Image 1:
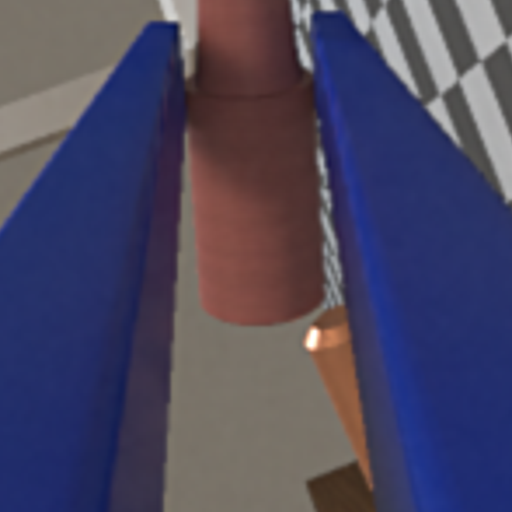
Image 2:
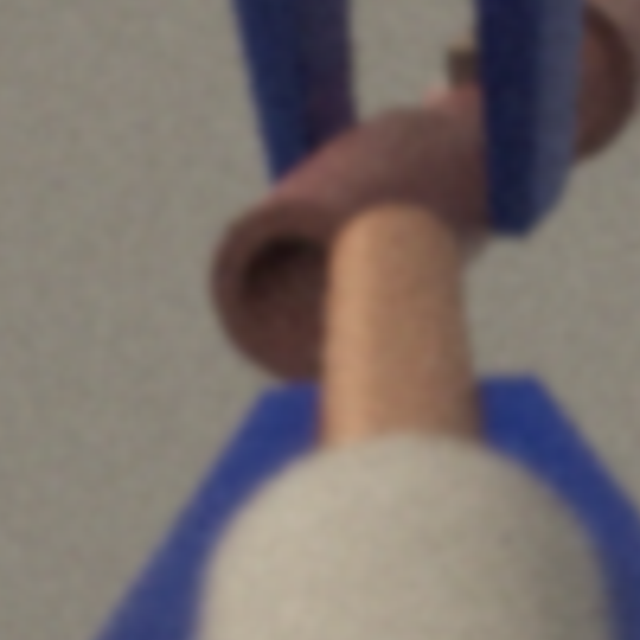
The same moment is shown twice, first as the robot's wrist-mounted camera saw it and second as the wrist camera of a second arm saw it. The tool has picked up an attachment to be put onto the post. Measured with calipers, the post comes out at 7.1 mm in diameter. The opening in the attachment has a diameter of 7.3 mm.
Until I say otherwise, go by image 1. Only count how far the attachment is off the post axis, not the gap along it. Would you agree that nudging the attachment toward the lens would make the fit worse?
No
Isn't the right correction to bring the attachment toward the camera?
Yes
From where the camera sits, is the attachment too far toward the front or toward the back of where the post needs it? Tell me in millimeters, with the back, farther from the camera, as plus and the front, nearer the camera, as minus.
+2.9 mm
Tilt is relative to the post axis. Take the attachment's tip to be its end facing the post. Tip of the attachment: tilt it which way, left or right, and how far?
19° to the right
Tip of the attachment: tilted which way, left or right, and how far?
19° to the left
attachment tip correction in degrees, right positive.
19
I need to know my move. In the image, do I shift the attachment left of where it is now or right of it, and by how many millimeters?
Right of it, 5.4 mm
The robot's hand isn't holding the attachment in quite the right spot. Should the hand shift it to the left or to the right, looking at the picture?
It should shift it to the right.
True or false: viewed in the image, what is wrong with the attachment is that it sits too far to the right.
False
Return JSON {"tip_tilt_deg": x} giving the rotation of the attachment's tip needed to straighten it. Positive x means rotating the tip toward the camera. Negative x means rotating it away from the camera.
{"tip_tilt_deg": 7}
